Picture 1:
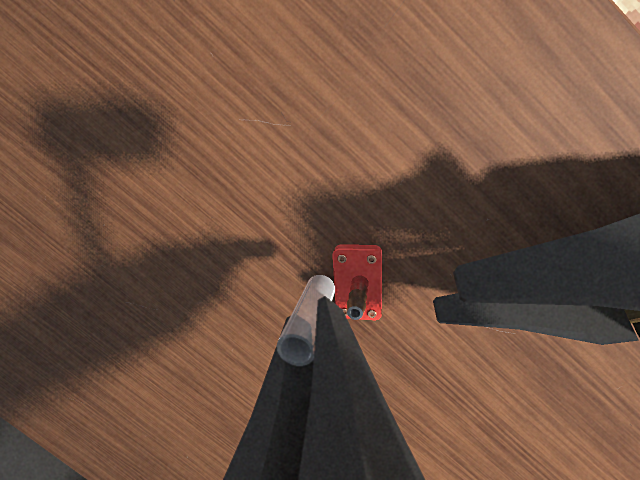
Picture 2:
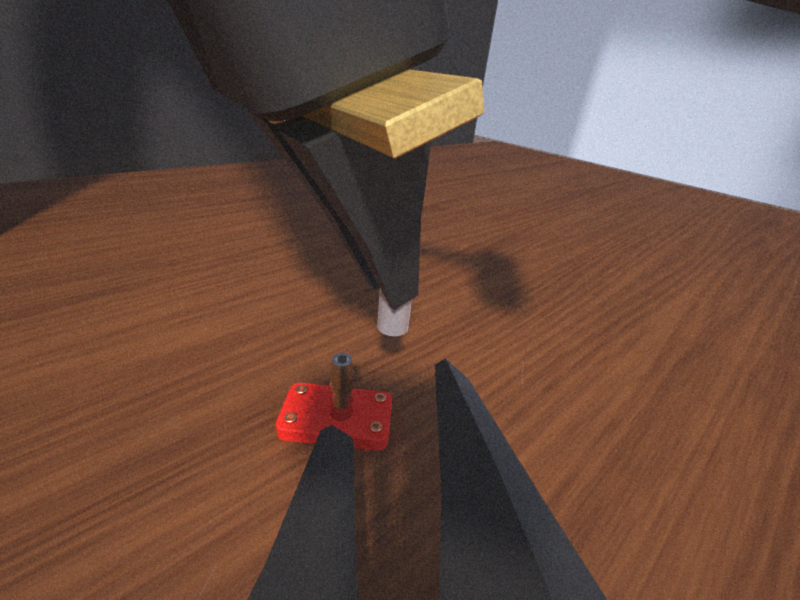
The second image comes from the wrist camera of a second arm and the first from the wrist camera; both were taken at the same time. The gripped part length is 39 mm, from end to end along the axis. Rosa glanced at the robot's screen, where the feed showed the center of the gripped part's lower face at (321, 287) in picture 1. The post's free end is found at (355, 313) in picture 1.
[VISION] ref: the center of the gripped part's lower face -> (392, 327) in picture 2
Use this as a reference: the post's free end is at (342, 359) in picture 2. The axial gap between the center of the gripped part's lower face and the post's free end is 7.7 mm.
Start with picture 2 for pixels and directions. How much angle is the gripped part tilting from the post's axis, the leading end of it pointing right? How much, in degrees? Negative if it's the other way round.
0.0

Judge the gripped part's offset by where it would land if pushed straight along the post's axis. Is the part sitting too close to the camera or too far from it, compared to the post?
Too far
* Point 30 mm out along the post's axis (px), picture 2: (342, 291)
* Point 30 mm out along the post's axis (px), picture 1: (347, 359)
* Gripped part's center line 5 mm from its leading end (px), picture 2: (393, 317)

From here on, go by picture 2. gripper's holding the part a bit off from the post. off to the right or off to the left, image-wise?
to the right

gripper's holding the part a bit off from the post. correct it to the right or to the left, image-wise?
to the left
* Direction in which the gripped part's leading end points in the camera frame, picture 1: [0.21, -0.36, 0.91]
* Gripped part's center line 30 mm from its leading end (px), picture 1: (303, 331)
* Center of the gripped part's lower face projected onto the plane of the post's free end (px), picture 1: (324, 278)
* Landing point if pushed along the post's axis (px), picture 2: (391, 342)
